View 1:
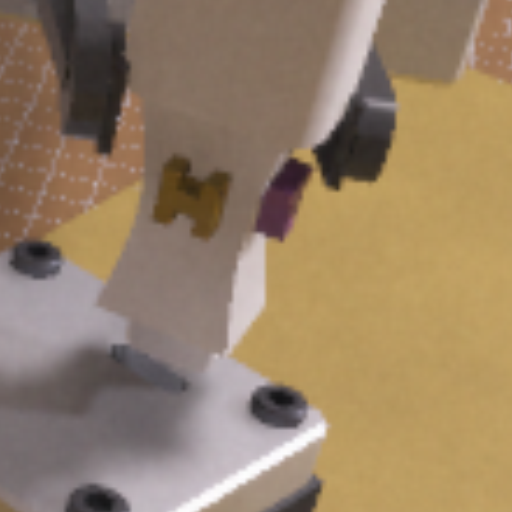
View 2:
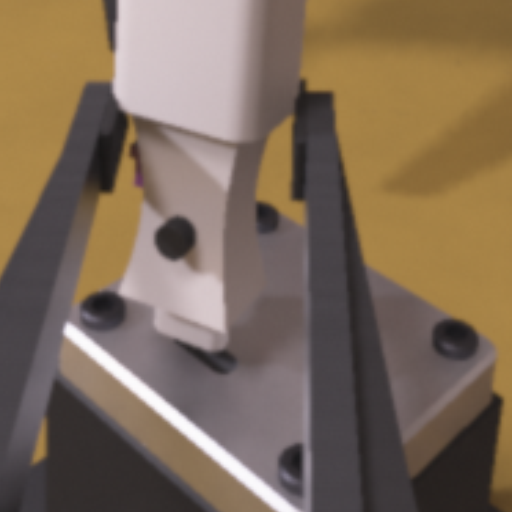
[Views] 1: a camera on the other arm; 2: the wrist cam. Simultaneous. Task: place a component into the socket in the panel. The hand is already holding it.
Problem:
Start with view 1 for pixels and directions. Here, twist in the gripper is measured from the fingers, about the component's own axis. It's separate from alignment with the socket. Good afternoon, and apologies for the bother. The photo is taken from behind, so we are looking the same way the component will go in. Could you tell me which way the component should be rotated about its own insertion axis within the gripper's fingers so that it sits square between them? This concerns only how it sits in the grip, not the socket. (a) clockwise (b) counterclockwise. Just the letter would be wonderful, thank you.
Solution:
b

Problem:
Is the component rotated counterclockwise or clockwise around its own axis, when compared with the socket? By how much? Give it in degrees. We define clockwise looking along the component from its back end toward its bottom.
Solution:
Counterclockwise, 17°

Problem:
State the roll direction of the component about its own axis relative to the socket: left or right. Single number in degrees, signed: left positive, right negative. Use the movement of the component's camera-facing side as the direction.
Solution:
-17

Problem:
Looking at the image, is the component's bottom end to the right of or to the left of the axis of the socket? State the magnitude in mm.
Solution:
Right, 2.0 mm

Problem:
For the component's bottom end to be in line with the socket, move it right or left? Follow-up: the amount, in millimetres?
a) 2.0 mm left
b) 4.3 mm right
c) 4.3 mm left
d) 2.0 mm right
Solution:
a

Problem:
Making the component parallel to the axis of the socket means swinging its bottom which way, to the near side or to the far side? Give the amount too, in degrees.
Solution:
Near side, 5°

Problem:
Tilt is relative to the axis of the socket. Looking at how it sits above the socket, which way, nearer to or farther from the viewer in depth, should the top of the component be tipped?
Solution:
Away from the viewer
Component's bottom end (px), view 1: (168, 352)
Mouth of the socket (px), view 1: (147, 368)
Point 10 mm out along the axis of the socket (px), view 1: (164, 297)
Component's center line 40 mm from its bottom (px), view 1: (246, 46)
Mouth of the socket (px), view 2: (204, 349)
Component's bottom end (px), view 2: (190, 334)
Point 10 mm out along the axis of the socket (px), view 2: (207, 290)
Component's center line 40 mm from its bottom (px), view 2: (208, 70)
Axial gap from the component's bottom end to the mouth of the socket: 2.5 mm
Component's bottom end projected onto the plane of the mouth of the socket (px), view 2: (190, 349)
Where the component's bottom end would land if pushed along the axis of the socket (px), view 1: (163, 369)

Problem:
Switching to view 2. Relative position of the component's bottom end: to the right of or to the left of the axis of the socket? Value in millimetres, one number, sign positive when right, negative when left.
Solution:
-2.1

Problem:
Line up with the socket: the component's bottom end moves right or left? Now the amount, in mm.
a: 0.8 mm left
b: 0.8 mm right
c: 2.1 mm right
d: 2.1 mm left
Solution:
c
